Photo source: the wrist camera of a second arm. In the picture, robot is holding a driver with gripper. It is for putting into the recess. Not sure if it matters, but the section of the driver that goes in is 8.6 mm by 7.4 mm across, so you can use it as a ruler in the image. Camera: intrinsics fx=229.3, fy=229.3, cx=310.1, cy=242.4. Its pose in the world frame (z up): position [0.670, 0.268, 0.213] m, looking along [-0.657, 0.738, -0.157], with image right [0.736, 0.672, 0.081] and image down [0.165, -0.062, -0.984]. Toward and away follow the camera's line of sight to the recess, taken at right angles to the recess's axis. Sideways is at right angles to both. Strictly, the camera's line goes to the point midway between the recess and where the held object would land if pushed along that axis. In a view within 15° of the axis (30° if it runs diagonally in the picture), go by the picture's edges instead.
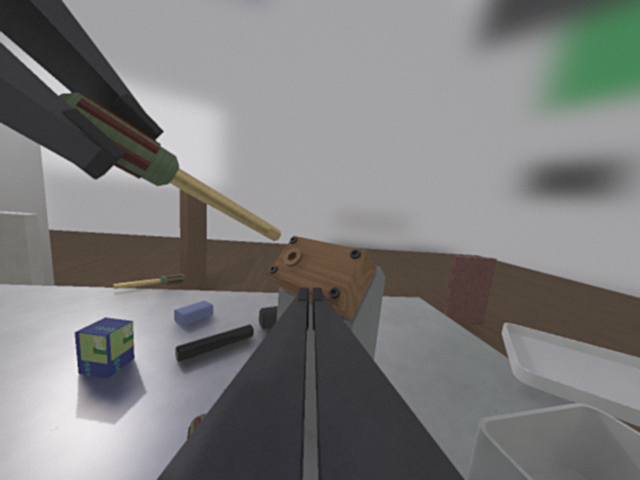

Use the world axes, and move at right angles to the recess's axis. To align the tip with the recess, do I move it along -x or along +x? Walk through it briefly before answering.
Move right ≈ -1.9 mm, along [0.37, 0.61, 0.70]
Move farther from the camera ≈ 3.2 mm, along [-0.93, 0.24, 0.28]
x: -1.9 × 0.37 + 3.2 × -0.93 = -3.7 mm
So: -x
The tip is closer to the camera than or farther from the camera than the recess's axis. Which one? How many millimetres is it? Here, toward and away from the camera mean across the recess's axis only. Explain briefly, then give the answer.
Tip at (277, 236), recess at (292, 256)
Gap along the axis ≈ 24.3 mm
Pushed straight in, it lands at (295, 256)
Its miss has a component of 2.8 px closer to the camera
Scale that way ≈ 0.89 px/mm
Offset = 2.8 / 0.89 = 3.1 mm
So: closer, 3.1 mm
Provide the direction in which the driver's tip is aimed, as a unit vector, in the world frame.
[0.11, 0.88, -0.45]
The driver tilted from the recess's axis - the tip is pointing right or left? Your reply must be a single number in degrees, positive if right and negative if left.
15
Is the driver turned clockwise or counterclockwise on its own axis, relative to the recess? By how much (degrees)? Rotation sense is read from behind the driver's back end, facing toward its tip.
Can't tell exactly from this view: somewhere between 2° counterclockwise and 33° counterclockwise. I'd look again from closer, or from another side.
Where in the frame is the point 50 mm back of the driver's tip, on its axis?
(207, 195)
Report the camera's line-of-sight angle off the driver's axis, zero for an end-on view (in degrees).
57°
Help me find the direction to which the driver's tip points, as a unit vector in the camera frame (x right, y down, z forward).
[0.64, 0.41, 0.65]
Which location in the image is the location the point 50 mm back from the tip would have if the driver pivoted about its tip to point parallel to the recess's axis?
(224, 176)
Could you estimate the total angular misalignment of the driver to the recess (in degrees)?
15°
